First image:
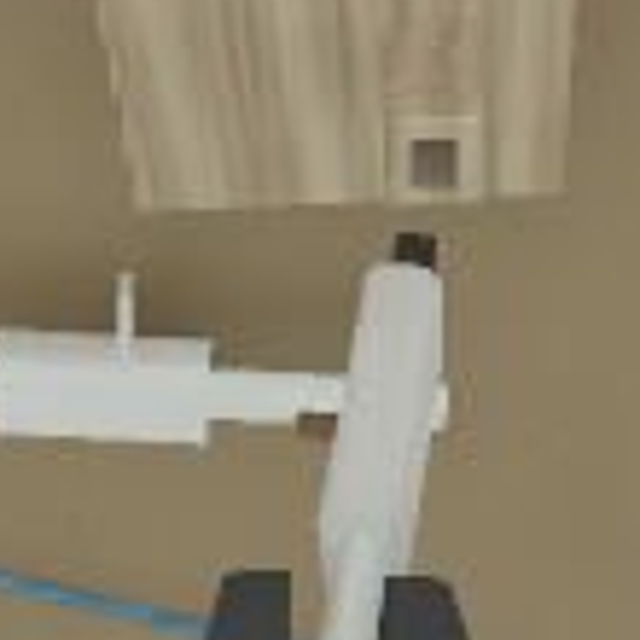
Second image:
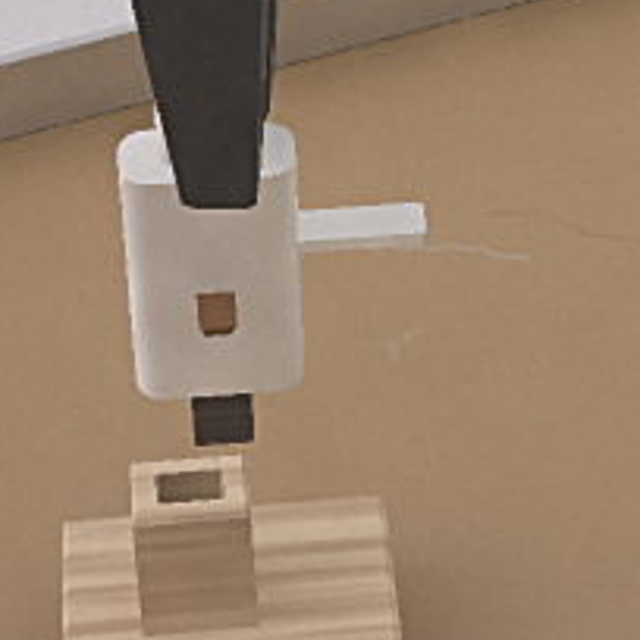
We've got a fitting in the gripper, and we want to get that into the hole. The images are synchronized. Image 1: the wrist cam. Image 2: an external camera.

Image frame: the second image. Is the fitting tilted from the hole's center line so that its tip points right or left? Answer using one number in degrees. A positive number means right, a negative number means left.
-1

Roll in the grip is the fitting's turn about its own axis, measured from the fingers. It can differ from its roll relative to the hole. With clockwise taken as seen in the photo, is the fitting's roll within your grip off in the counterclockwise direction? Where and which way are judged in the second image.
Yes

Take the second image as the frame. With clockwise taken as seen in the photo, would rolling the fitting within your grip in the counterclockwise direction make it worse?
Yes

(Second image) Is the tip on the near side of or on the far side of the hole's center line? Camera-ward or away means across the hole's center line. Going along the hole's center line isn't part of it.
near side

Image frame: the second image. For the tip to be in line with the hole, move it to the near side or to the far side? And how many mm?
1.5 mm to the far side

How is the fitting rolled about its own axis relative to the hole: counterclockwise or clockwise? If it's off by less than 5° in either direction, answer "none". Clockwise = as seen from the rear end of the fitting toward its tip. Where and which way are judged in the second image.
none

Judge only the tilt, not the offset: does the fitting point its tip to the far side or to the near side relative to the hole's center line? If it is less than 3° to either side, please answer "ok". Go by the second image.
far side

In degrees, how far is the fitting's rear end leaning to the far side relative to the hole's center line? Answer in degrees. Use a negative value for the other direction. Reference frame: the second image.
-9
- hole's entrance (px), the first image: (433, 165)
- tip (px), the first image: (417, 253)
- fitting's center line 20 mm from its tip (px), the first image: (378, 469)
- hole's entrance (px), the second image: (189, 486)
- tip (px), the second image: (223, 430)
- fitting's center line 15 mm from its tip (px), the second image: (214, 285)
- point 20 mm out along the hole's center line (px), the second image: (171, 268)
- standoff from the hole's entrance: 6.2 mm
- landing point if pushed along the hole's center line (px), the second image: (228, 495)
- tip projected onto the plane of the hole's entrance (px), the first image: (415, 193)
